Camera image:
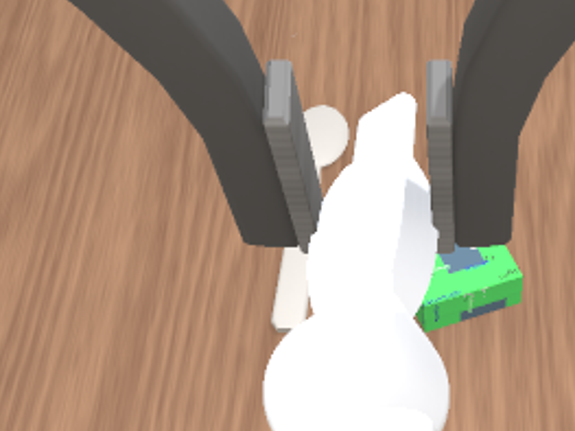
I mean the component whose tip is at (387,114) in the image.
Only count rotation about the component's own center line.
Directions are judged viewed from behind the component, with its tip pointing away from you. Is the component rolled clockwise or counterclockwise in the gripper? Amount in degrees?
counterclockwise, 30°

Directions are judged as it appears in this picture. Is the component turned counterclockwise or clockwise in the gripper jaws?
counterclockwise

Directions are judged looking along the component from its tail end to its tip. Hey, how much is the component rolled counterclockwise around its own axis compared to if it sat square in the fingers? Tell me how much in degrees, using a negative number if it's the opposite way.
30

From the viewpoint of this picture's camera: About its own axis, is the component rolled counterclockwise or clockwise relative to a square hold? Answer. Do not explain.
counterclockwise
